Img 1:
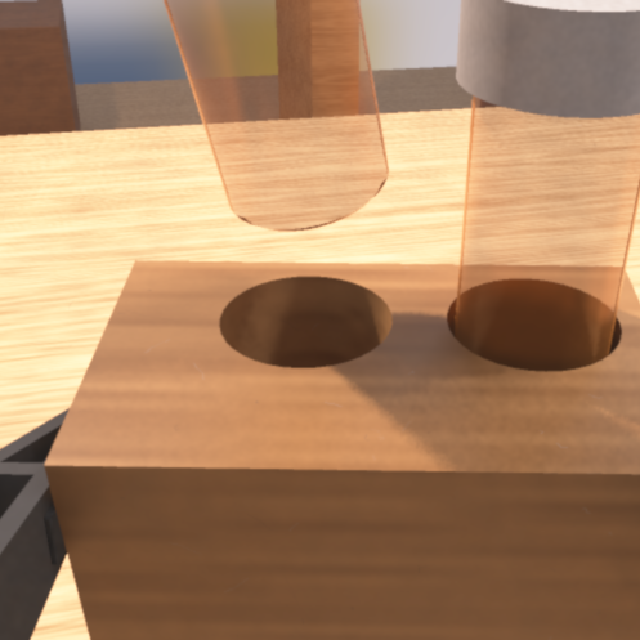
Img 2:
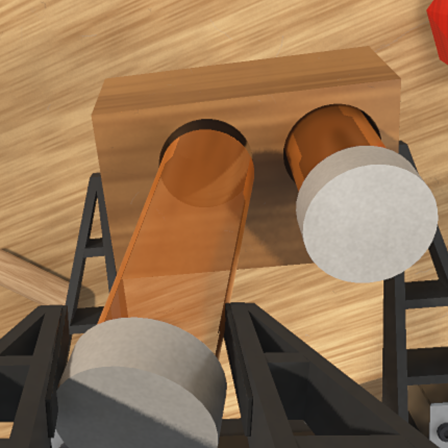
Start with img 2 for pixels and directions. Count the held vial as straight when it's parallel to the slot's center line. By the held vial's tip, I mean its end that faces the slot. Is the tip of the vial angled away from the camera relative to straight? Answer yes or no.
no
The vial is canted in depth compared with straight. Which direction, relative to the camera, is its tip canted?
Toward the camera
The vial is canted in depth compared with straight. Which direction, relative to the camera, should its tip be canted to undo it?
Away from the camera
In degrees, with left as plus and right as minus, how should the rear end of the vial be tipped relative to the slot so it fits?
-10°
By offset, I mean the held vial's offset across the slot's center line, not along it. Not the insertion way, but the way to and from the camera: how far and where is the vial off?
4.9 mm too close to the camera
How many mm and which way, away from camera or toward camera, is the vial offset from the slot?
4.9 mm toward the camera.
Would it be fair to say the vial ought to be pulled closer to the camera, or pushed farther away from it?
pushed
